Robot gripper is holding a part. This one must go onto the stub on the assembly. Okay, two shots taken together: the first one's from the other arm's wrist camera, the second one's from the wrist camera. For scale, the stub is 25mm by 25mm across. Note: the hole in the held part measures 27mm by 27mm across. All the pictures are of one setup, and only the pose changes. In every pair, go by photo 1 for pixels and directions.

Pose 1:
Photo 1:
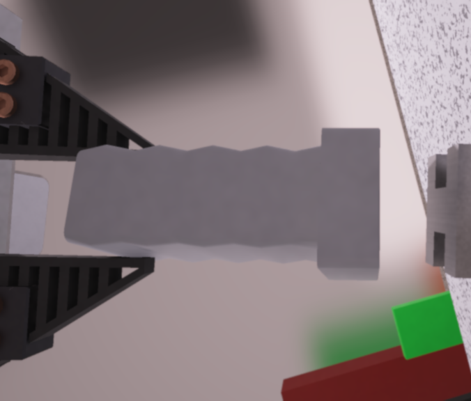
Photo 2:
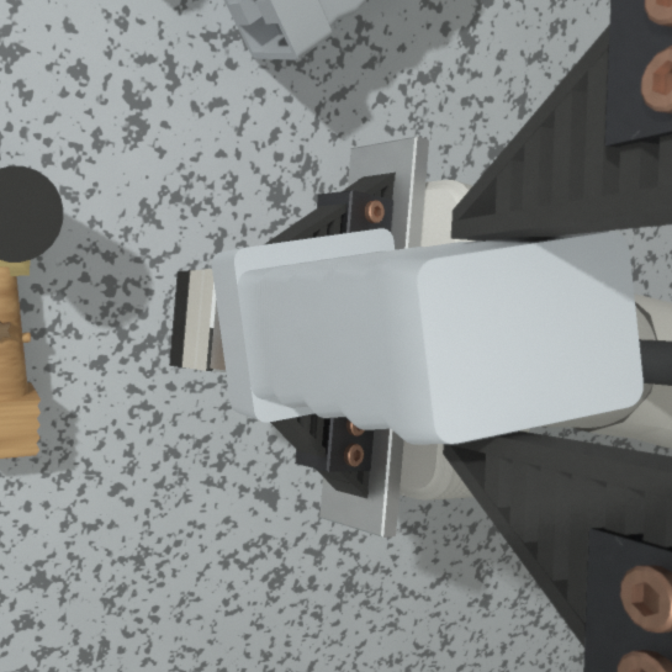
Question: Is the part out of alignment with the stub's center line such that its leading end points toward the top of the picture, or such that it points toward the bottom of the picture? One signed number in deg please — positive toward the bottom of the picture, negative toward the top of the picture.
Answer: -1.1
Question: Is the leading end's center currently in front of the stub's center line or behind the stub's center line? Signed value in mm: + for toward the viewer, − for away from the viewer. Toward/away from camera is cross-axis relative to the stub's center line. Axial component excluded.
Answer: -17.7
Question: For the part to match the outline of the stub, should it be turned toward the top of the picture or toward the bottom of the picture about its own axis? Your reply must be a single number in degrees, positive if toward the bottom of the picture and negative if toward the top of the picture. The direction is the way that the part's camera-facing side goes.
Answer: 13.8
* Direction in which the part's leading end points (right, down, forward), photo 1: [1.00, 0.01, -0.04]
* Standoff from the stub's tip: 10.8 mm

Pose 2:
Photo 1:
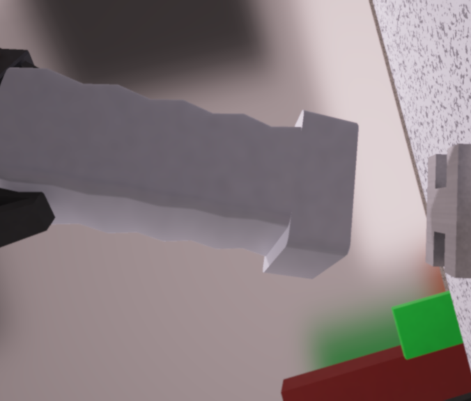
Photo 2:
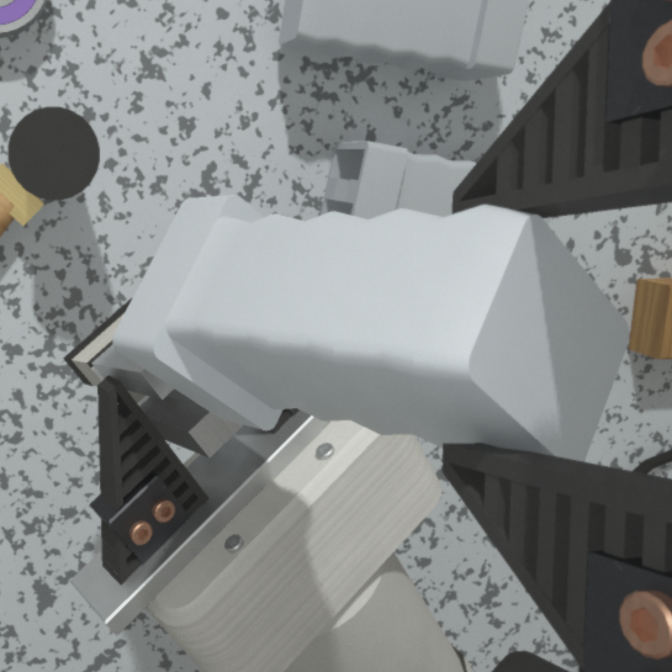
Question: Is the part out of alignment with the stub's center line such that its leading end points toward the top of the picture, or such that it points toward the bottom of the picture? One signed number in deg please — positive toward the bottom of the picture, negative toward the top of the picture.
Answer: 8.6
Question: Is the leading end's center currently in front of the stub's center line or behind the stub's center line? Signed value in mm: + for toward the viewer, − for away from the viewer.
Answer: -18.6
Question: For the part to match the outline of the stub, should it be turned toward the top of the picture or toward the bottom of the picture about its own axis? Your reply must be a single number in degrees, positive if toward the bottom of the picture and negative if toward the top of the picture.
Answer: 19.7
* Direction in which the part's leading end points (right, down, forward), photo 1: [0.94, 0.18, 0.28]
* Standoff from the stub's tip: 22.0 mm

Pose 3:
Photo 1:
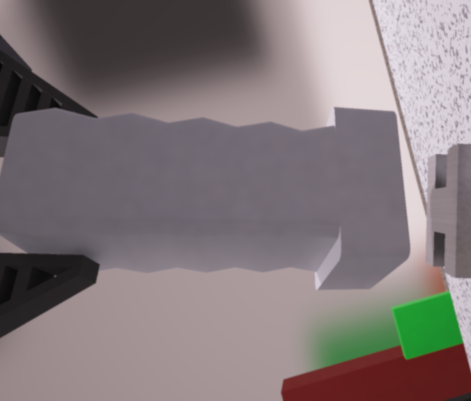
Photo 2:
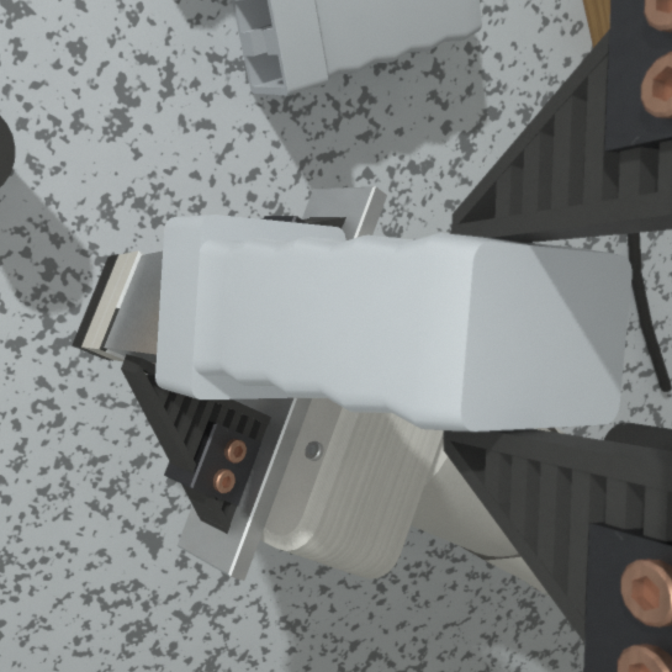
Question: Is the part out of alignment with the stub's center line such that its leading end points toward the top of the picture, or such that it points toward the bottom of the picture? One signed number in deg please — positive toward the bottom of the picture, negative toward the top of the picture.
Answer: -0.1
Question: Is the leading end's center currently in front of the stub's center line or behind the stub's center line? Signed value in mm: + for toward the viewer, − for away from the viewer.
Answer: -7.1
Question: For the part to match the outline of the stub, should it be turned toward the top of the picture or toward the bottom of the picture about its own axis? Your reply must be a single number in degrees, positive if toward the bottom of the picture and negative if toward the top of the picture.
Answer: 21.0
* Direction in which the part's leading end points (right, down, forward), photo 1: [0.98, 0.03, 0.22]
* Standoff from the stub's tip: 11.5 mm

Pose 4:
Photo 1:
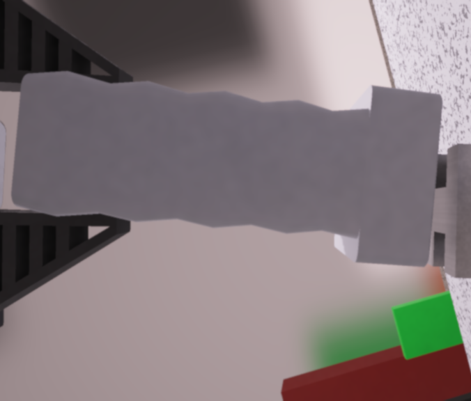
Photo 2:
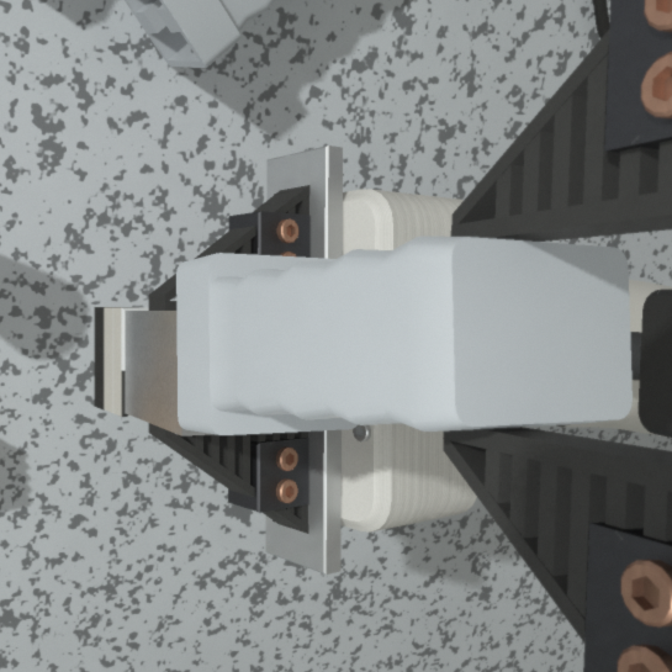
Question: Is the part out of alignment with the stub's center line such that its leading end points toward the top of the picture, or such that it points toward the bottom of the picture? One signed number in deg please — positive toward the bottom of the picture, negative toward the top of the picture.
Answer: 3.6
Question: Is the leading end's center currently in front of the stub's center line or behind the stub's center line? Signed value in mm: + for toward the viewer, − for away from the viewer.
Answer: -0.8
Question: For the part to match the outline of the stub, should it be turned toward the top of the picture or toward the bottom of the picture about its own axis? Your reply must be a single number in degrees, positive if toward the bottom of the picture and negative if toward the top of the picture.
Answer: -0.8
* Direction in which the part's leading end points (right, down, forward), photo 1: [0.98, 0.09, 0.16]
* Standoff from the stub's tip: 6.2 mm

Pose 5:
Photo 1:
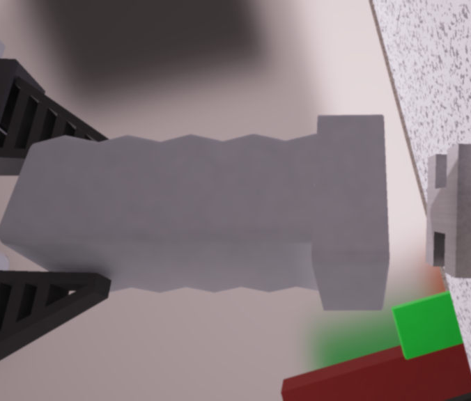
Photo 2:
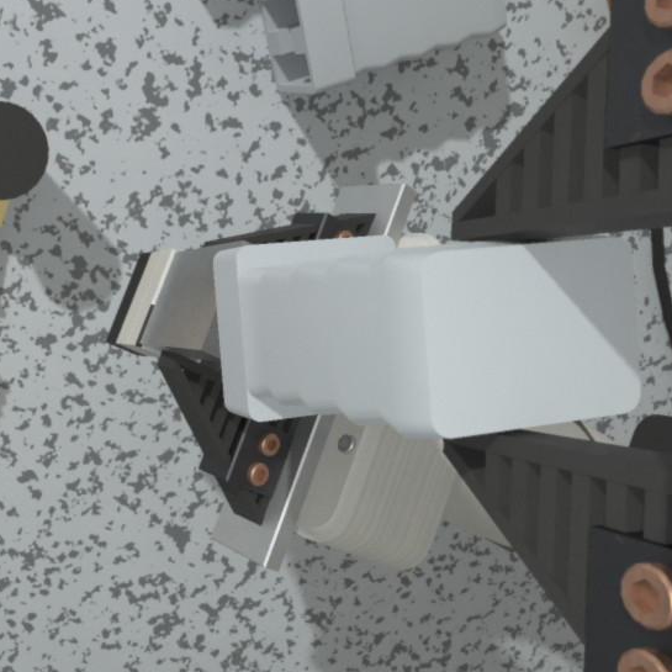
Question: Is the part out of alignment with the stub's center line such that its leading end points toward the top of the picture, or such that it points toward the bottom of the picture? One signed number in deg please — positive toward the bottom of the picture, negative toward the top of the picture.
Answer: -2.0
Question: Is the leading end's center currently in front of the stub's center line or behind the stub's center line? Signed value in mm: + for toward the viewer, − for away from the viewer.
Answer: -0.6
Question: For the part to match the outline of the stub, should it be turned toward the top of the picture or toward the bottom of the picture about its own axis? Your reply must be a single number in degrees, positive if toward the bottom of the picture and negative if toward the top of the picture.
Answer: 27.8
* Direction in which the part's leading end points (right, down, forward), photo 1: [1.00, -0.01, -0.02]
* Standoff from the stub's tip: 11.9 mm

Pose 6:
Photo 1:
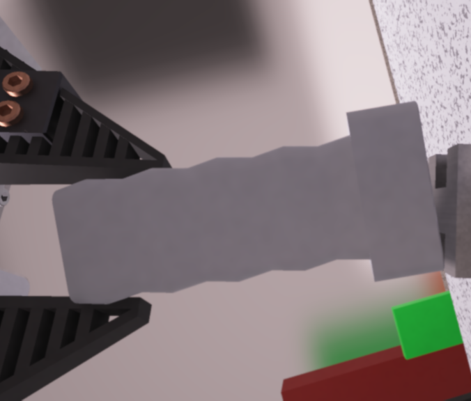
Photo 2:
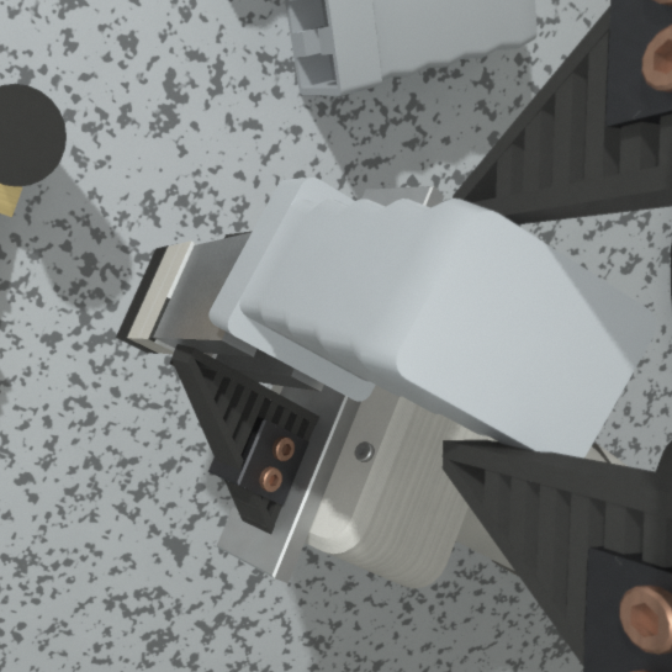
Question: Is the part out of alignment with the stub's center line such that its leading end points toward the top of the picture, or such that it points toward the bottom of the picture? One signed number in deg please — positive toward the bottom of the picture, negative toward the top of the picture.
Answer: -11.2
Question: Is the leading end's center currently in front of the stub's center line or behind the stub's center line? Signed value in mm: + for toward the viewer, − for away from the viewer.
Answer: -1.6
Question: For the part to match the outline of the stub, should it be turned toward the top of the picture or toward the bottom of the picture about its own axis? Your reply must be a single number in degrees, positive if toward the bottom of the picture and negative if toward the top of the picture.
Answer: -1.2
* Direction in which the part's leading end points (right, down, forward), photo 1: [0.99, -0.17, -0.01]
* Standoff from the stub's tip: 4.2 mm
